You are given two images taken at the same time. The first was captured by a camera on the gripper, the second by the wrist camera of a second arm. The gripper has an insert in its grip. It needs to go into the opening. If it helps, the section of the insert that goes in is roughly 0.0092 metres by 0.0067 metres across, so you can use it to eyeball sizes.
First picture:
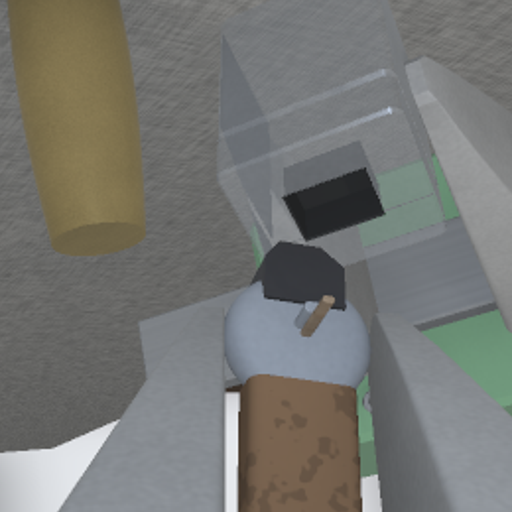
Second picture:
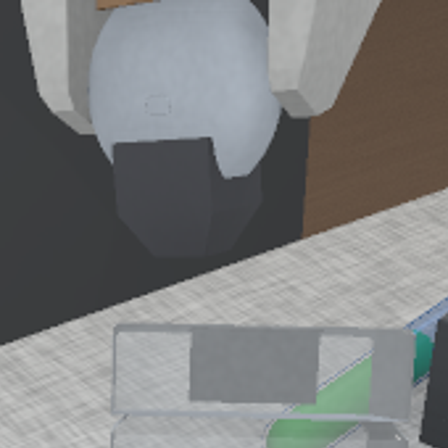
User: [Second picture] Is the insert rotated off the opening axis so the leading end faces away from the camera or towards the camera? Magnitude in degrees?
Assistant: away, 12°

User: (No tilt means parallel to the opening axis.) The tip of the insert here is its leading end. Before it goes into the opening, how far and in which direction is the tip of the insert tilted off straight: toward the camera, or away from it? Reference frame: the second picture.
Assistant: 12° away from the camera

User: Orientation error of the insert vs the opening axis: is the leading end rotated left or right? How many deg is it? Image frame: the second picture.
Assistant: right, 5°

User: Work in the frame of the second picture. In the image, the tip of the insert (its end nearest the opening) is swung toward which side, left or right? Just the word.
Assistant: right

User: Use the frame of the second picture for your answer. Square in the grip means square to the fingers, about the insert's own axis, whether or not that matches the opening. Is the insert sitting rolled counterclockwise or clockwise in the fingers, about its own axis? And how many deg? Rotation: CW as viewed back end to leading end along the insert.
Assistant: clockwise, 12°

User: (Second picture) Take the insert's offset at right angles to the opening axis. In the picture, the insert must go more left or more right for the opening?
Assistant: More right

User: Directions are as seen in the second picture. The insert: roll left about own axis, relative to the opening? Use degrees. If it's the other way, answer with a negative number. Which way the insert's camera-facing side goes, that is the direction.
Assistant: +40
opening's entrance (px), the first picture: (334, 206)
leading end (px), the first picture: (295, 252)
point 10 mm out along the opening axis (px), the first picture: (340, 263)
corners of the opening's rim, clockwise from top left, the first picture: (284, 197), (363, 169), (383, 214), (306, 240)
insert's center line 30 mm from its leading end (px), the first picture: (299, 498)
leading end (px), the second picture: (192, 253)
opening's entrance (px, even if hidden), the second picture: (253, 330)
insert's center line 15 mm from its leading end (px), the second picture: (179, 47)
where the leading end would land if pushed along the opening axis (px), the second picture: (189, 328)
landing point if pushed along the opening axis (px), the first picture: (293, 220)
